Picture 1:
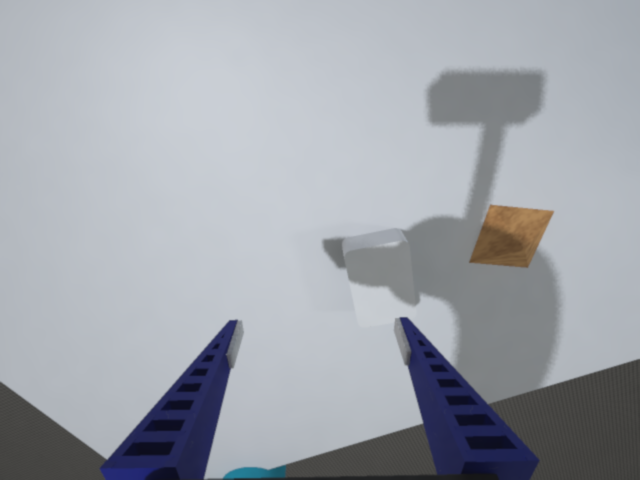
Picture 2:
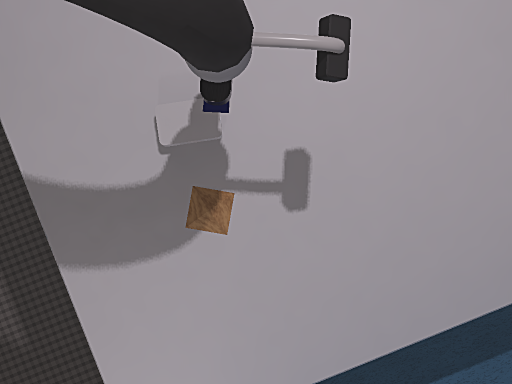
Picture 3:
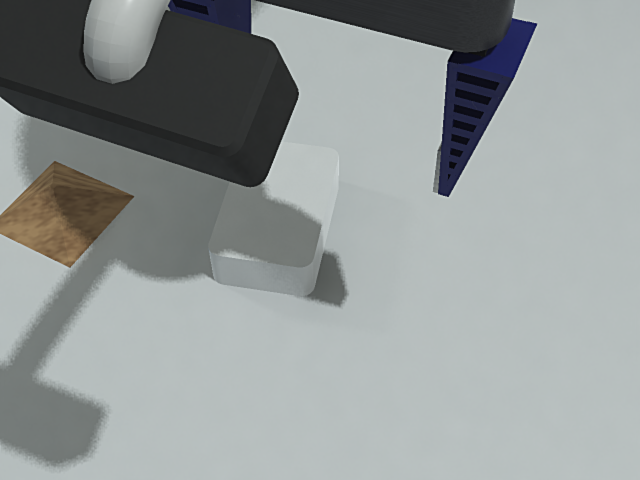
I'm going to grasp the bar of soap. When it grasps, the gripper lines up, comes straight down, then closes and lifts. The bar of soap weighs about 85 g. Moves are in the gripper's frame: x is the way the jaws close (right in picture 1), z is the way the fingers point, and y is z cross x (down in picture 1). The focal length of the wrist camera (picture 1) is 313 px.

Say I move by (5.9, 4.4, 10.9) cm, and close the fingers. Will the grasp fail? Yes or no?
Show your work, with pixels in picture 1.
Open fingertips: (340, 278) and (427, 277)
Their height above the table: 1.2 cm
Way in: clear.
The fingers overlap it by 1.2 cm from their tips.
Width at the pads: 5.5 cm
Once gripped, the pads press on it about 10° from head-on.
Weight: about 85 g
Center of mass: (379, 279), 0.1 cm horizontally from the middle of where it's gripped
The pads can hold that.
Answer: No
